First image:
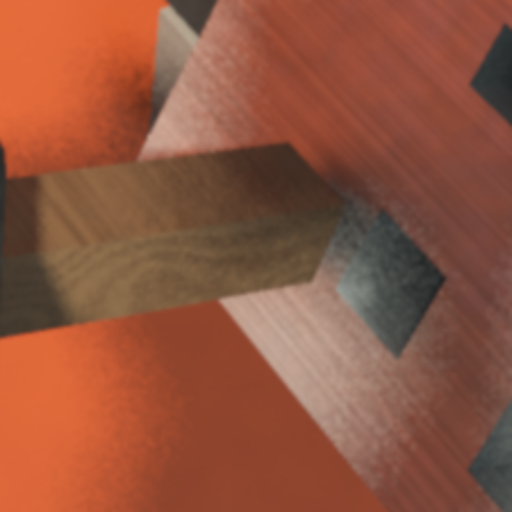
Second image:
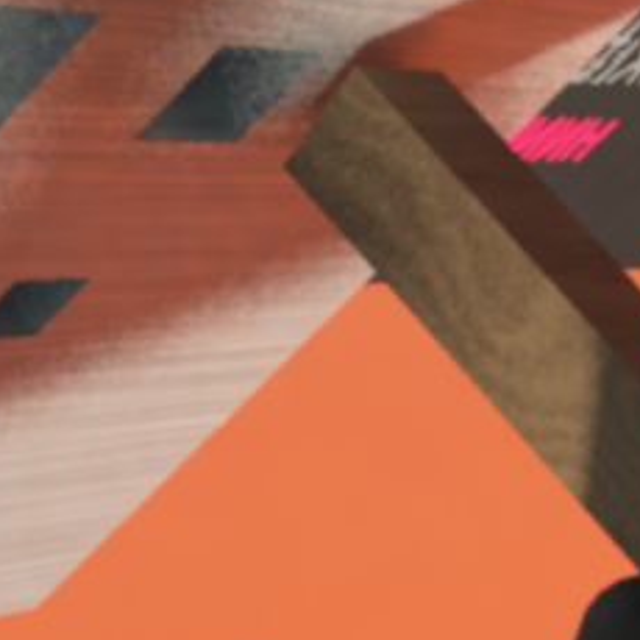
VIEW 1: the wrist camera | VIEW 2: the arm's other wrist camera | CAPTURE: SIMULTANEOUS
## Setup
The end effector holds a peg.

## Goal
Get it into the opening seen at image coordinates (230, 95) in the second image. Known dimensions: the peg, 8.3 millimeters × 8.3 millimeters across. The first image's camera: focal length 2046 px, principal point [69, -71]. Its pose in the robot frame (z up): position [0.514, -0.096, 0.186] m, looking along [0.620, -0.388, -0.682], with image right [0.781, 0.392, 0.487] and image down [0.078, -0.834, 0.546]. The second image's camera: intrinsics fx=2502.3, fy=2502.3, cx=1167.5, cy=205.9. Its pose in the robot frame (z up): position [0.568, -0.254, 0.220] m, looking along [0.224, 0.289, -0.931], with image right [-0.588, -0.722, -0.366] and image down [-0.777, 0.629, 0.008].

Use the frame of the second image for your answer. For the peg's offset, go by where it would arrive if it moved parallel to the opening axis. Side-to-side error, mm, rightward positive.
5.9 mm

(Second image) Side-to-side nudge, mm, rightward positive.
-5.9 mm

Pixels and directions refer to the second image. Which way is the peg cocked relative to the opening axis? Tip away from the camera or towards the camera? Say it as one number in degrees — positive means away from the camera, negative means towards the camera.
4.4

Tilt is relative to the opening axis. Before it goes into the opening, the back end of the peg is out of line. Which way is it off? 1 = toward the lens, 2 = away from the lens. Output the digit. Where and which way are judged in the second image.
1

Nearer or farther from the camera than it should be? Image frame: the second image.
farther

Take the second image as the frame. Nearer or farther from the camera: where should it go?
nearer

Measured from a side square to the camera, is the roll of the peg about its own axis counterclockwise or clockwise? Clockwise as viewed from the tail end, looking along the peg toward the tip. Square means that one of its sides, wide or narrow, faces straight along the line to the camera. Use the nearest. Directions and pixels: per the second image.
counterclockwise
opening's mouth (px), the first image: [389, 283]
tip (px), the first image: [300, 211]
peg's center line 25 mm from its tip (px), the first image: [52, 250]
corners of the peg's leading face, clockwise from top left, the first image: [288, 141], [345, 204], [312, 282], [257, 218]
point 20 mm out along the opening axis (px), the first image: [207, 291]
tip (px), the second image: [363, 118]
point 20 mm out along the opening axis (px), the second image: [403, 359]
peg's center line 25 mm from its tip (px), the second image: [611, 393]
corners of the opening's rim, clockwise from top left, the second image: [222, 44], [324, 52], [237, 142], [132, 140]
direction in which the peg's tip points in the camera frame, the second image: [-0.69, -0.68, 0.26]
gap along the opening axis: 2.0 mm
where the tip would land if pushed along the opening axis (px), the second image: [347, 94]
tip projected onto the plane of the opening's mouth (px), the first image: [316, 211]

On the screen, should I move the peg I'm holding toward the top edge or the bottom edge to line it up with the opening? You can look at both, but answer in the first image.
bottom

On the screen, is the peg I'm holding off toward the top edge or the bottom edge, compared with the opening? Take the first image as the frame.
top
